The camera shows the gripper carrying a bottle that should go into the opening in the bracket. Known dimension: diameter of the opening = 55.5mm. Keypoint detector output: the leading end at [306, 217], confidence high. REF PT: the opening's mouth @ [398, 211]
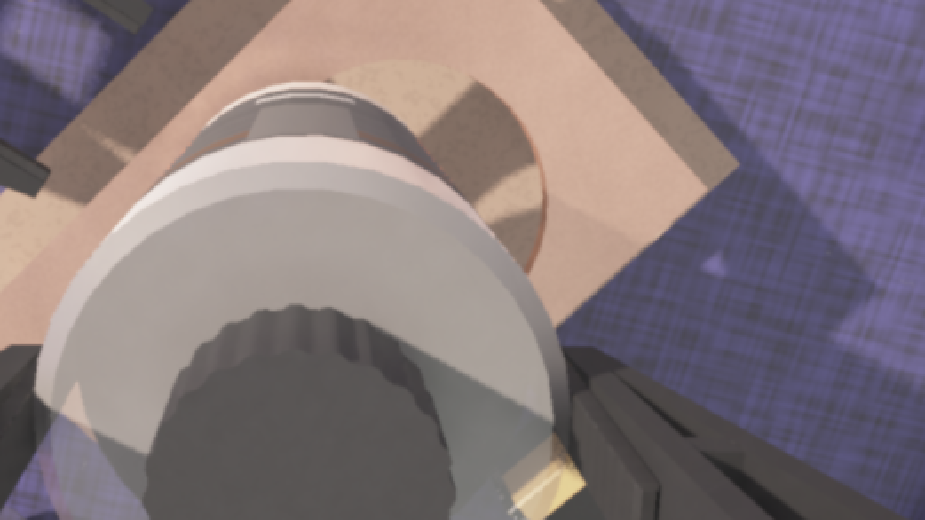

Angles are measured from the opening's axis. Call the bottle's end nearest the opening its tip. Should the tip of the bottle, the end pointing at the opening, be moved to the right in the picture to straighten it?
No
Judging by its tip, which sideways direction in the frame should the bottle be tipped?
Left
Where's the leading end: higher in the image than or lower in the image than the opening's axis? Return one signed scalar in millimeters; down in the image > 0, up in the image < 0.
-0.5
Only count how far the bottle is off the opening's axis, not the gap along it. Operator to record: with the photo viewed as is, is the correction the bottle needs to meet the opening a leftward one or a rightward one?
Rightward
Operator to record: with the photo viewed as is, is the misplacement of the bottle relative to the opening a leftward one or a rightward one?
Leftward
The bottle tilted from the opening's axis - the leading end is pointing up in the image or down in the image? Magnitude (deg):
0°
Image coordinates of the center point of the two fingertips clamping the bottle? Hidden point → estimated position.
[301, 373]
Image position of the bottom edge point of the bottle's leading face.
[305, 335]
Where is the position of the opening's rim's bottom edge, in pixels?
[394, 353]
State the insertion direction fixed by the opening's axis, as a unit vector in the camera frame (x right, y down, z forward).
[-0.01, -0.23, 0.97]
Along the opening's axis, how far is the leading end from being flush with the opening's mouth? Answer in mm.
Unclear from nearly end-on: about 0 to 11 mm. A side view would help.
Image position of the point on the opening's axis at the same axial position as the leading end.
[403, 220]
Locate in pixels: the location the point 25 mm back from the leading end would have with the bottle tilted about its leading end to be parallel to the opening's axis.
[310, 248]
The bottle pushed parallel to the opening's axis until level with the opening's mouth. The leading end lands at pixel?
[305, 208]
